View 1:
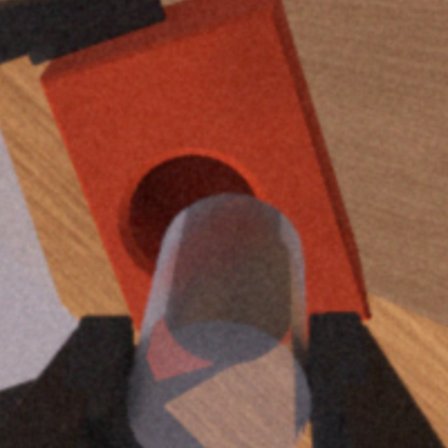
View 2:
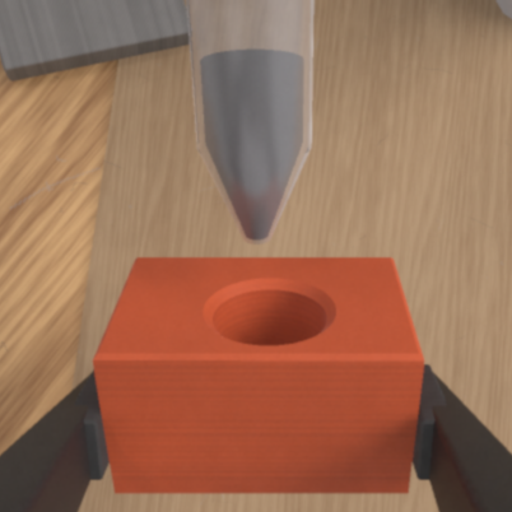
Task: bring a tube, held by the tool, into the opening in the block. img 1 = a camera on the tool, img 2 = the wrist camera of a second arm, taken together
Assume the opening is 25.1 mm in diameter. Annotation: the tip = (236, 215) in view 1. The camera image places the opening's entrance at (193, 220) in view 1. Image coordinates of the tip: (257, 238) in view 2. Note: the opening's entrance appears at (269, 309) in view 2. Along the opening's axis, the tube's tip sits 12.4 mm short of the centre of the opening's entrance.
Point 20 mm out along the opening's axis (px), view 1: (187, 261)
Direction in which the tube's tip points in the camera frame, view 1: [0.00, -0.36, 0.93]
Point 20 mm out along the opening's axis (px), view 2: (268, 224)
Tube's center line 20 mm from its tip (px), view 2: (254, 150)
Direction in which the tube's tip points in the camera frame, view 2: [0.01, 0.86, 0.52]
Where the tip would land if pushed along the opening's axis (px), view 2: (258, 287)
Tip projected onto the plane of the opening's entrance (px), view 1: (237, 192)

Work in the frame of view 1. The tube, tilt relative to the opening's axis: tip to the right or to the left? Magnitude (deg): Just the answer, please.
1° right

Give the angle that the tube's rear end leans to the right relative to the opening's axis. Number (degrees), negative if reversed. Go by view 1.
-1

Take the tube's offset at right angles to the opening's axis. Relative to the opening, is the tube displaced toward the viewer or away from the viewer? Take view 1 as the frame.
Toward the viewer

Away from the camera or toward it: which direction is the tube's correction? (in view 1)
Away from the camera.

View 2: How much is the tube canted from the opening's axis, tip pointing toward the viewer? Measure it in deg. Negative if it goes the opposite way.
-1

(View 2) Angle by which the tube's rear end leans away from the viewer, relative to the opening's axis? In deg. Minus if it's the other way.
-1
